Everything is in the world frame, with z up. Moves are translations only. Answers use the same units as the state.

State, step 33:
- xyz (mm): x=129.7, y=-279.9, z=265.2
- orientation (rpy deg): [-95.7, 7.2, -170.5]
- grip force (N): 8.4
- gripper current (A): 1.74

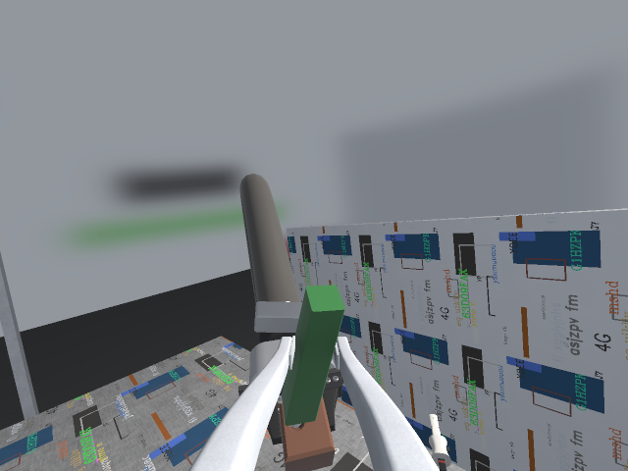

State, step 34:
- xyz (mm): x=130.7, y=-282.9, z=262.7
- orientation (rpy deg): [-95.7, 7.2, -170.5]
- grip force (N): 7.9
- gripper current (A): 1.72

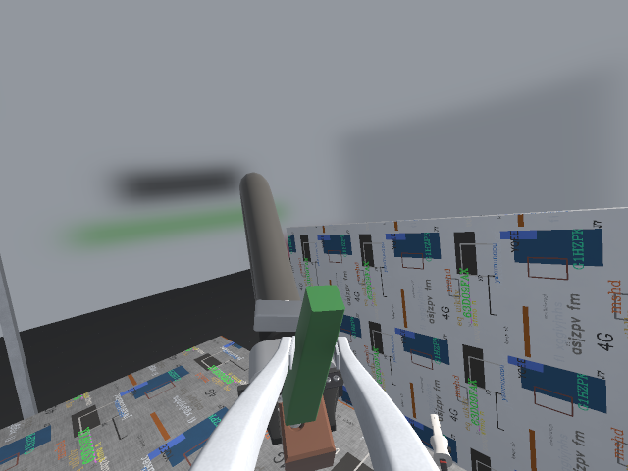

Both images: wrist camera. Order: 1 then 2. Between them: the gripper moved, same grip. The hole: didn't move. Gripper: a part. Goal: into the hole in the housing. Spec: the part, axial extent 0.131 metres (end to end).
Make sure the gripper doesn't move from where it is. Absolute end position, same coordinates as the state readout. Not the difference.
x=130.7, y=-282.9, z=262.7

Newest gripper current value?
1.72 A

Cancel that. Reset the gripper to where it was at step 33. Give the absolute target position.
x=129.7, y=-279.9, z=265.2
